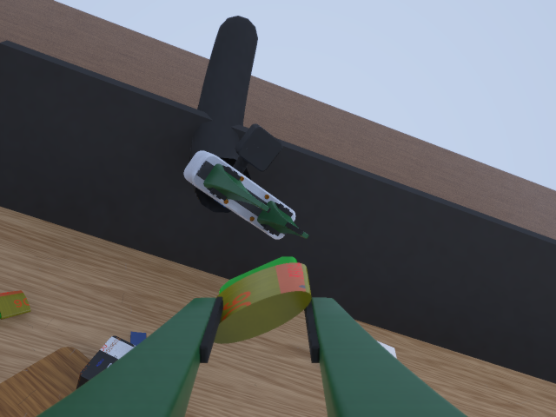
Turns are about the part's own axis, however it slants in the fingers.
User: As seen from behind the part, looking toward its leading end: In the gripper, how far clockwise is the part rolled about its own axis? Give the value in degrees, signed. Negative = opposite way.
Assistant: -24
